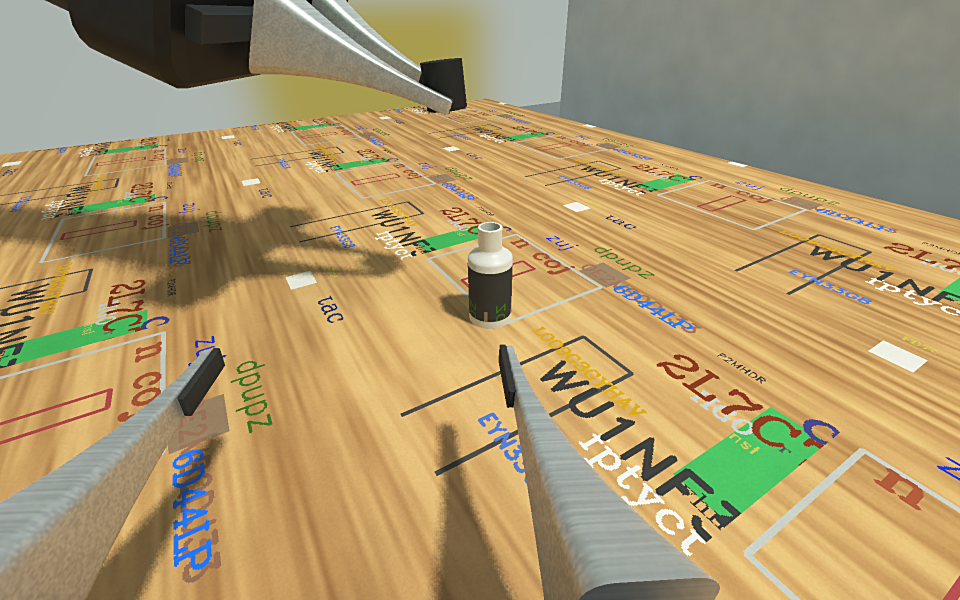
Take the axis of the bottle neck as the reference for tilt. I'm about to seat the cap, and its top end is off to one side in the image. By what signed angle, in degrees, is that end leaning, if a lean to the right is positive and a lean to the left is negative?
-5°

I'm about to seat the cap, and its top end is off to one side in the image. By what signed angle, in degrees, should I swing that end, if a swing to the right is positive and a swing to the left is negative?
5°

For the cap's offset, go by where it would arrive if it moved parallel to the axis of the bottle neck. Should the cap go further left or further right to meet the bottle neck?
right

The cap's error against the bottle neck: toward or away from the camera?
Away

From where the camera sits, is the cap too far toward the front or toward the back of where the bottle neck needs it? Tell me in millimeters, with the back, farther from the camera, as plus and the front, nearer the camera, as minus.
+20.8 mm
